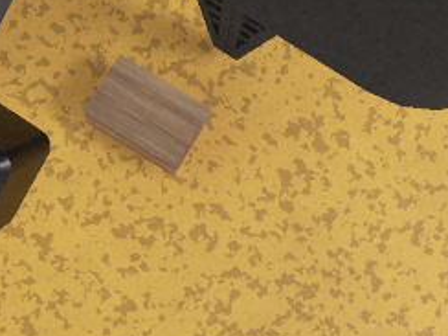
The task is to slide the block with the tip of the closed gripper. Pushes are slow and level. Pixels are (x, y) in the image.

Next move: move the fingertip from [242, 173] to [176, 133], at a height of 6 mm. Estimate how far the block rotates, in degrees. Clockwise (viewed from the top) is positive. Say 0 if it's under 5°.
0
